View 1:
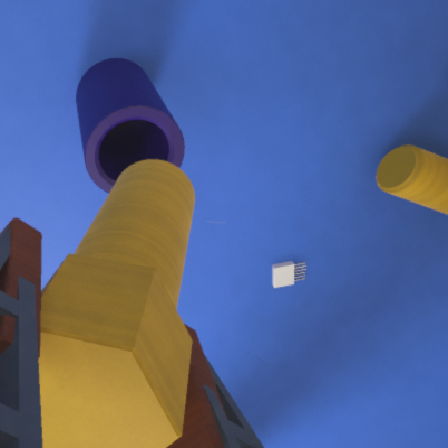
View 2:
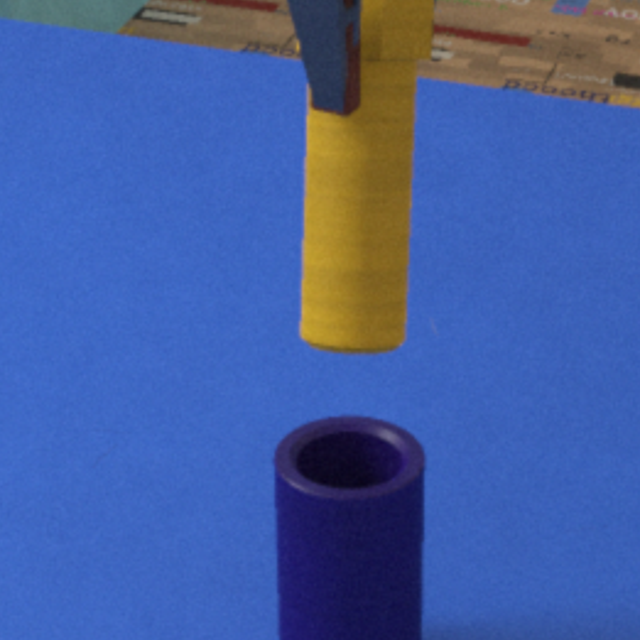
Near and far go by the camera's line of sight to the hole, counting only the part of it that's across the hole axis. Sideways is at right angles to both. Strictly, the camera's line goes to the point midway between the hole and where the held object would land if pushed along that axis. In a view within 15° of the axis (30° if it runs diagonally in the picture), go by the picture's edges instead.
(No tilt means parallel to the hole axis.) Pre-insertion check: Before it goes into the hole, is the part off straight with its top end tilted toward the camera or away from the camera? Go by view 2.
Its top end is tilted 19.8° away from the camera.

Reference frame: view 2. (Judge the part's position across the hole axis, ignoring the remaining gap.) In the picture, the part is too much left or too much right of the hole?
Too much right

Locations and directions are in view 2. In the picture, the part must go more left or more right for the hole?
More left

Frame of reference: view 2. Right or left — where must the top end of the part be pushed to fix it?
It must be pushed to the left.

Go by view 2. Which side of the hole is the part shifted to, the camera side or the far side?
The camera side, 1 mm.

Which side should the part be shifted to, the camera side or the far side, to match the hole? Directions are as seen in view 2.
The far side, 1 mm.
